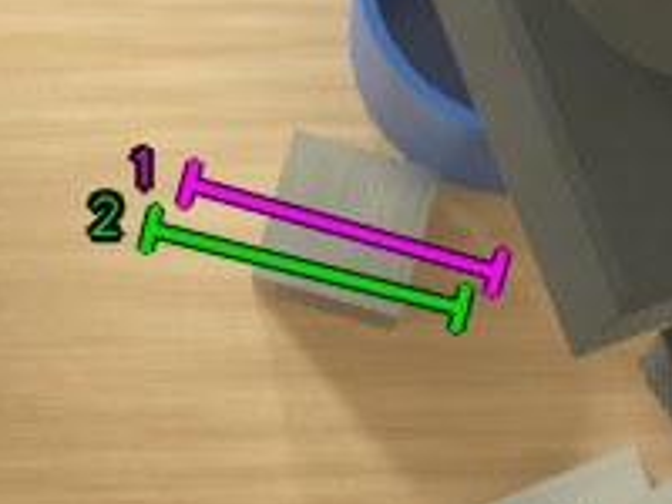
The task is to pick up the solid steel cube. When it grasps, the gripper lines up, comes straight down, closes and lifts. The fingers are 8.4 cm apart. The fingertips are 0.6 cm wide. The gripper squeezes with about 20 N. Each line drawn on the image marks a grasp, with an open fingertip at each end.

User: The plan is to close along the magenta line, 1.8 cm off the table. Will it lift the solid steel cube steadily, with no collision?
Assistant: Yes.
